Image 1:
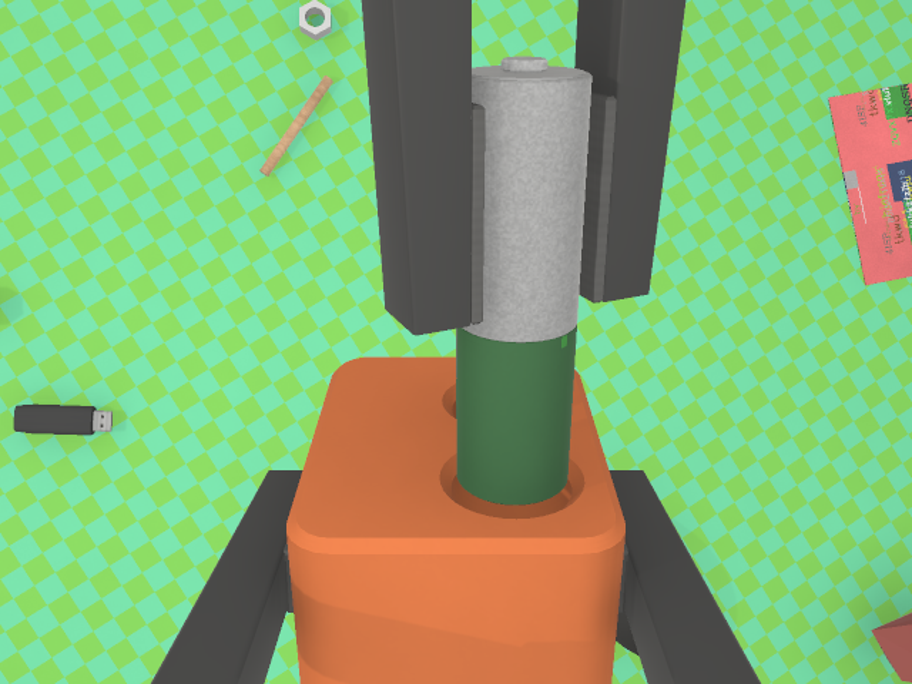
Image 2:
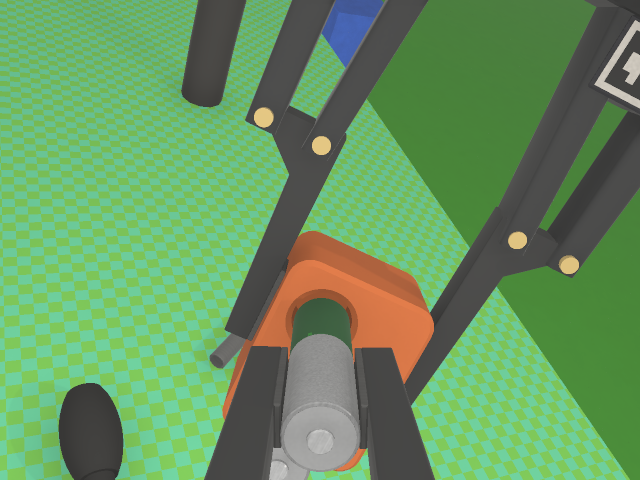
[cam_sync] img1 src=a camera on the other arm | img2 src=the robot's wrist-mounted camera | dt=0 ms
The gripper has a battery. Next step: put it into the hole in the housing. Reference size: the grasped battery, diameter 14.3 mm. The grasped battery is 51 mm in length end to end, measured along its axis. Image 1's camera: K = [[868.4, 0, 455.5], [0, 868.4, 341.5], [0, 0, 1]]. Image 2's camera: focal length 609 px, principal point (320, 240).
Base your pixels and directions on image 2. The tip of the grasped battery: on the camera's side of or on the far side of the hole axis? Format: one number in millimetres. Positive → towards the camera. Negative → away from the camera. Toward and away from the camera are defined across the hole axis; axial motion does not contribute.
0
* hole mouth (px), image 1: (511, 477)
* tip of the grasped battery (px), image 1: (511, 476)
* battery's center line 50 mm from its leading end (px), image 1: (524, 71)
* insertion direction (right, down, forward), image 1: [0.00, 0.92, 0.39]
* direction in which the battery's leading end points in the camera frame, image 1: [0.00, 0.92, 0.39]
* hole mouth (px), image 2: (321, 323)
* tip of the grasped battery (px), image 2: (321, 323)
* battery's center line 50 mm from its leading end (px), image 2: (320, 438)
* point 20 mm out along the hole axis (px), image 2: (321, 359)
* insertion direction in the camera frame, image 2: [0.01, -0.28, 0.96]
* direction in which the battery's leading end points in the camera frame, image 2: [0.01, -0.28, 0.96]
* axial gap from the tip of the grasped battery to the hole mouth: 0 mm
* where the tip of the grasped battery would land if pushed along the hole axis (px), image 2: (321, 323)
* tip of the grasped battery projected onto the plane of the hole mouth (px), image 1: (511, 477)
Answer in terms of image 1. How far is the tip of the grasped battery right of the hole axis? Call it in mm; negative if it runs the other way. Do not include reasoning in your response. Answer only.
0
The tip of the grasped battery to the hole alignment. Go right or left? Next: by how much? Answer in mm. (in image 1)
0 mm
